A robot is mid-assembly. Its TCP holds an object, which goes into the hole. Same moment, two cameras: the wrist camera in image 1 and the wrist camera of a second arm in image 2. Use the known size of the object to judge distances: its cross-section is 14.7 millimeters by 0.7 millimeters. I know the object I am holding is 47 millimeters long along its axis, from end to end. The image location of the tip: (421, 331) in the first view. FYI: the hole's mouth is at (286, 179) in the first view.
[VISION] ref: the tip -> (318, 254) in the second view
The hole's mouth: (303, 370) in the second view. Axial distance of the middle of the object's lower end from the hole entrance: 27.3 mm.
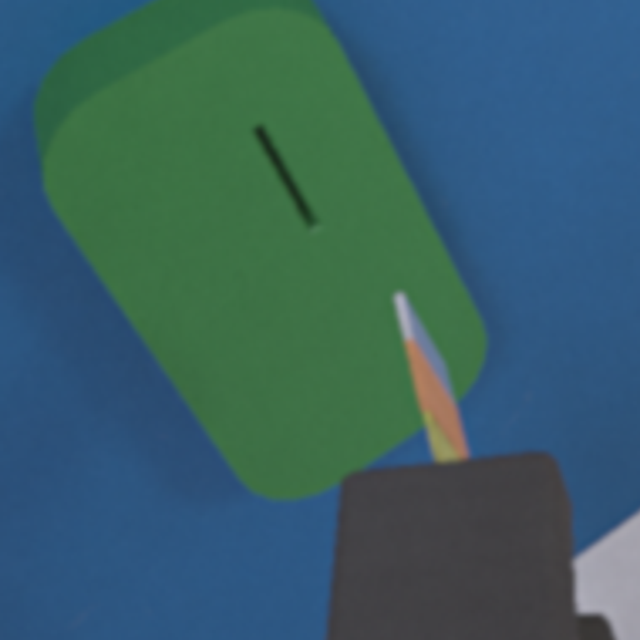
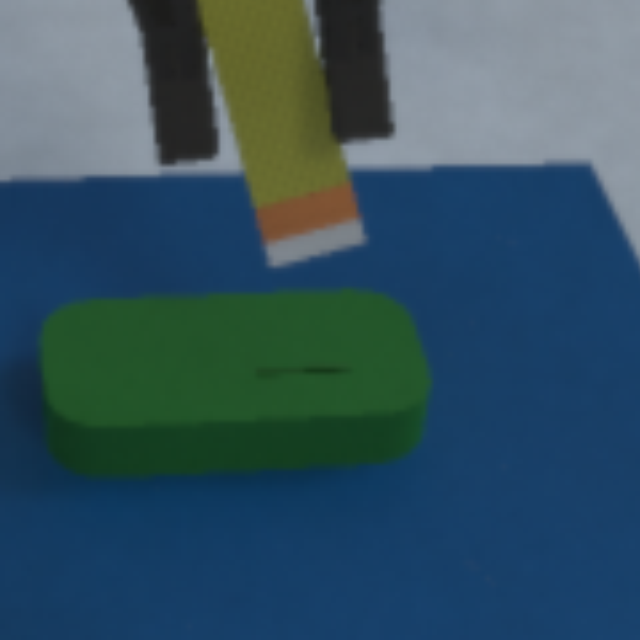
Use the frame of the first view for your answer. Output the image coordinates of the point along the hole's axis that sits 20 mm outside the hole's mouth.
(342, 305)
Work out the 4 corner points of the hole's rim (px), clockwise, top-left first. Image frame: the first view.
(252, 131), (261, 125), (319, 226), (310, 231)
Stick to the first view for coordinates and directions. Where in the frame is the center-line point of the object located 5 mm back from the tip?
(434, 386)
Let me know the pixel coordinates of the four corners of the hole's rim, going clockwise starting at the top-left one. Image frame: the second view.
(256, 370), (348, 365), (349, 370), (257, 374)
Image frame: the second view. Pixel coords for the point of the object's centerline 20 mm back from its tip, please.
(286, 133)
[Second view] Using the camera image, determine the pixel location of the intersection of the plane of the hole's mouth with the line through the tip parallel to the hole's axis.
(304, 391)
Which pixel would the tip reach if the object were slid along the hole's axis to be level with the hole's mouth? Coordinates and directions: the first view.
(332, 158)
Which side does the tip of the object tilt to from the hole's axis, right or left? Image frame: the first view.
Right
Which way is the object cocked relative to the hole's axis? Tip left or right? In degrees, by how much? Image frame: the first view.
12 degrees right
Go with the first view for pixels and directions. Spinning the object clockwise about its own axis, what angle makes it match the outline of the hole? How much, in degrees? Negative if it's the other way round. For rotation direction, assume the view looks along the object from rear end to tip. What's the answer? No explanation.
-1
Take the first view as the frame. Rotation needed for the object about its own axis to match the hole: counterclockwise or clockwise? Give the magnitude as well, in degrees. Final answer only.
1 degree counterclockwise
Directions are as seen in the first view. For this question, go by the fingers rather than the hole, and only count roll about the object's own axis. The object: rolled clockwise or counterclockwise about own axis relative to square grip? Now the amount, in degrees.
3 degrees counterclockwise
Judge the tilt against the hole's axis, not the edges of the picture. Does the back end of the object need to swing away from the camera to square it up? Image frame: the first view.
No
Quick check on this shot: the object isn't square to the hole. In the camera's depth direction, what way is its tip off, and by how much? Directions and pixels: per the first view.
Toward the camera, 17°
